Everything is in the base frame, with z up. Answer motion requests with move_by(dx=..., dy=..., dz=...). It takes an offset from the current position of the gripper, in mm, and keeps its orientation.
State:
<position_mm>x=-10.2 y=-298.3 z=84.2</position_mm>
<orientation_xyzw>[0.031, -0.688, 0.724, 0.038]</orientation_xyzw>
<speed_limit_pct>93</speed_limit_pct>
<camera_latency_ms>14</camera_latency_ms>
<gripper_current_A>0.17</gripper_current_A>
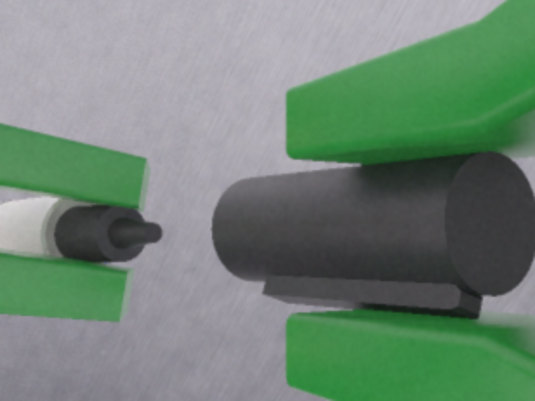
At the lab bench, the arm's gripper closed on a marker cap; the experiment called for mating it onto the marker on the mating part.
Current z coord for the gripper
84.2 mm

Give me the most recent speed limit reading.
93%
